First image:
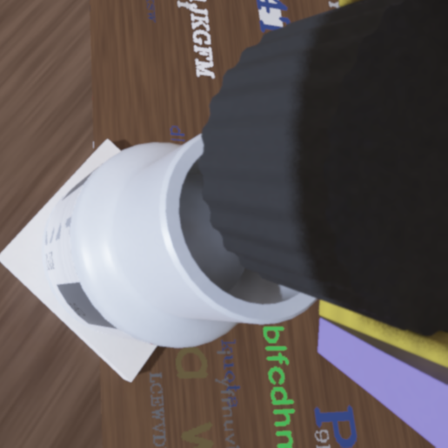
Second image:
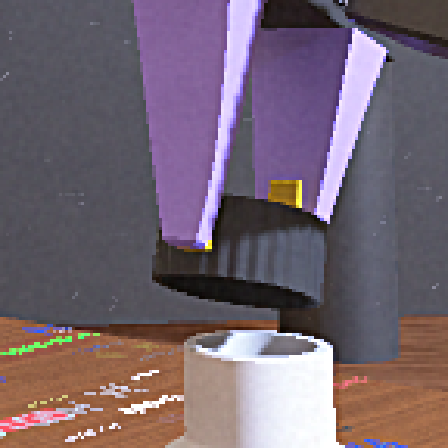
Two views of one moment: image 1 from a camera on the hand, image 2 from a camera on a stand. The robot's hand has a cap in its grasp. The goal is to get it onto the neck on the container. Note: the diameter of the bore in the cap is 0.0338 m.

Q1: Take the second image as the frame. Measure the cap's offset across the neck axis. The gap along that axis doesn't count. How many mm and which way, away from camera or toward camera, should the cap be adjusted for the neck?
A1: 5 mm away from the camera.
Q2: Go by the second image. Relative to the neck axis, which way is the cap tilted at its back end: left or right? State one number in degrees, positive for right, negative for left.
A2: 7
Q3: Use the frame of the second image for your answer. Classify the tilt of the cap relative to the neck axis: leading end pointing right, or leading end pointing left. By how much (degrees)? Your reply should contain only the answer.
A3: 7° left
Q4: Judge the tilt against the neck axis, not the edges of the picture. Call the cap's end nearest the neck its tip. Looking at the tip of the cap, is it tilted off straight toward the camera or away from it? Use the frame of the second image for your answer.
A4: Toward
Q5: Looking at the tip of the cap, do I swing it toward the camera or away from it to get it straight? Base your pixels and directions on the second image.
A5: Away
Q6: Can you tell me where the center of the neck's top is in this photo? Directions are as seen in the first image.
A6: [254, 219]
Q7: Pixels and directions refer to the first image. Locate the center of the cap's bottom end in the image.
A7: [311, 156]
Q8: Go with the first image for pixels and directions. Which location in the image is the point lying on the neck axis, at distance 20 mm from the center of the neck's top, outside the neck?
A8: [369, 191]
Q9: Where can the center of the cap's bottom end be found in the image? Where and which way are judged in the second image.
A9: [235, 291]
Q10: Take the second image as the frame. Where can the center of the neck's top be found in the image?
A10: [257, 344]
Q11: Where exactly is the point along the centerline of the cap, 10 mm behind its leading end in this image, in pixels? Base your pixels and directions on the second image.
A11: [240, 246]
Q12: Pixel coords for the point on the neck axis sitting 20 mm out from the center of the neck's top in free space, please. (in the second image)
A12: [254, 252]
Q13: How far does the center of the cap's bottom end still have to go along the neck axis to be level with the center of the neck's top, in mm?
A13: 12 mm
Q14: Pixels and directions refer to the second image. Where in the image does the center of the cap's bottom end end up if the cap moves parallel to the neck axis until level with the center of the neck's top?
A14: [237, 348]
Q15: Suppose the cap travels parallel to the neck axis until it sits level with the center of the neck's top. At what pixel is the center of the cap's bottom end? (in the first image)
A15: [252, 178]
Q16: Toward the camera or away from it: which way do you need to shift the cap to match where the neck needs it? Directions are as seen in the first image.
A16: Toward
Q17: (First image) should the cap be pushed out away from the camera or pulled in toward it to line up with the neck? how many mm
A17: pulled in toward the camera, 3 mm
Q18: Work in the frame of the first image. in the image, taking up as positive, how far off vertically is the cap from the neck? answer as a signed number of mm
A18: +6 mm
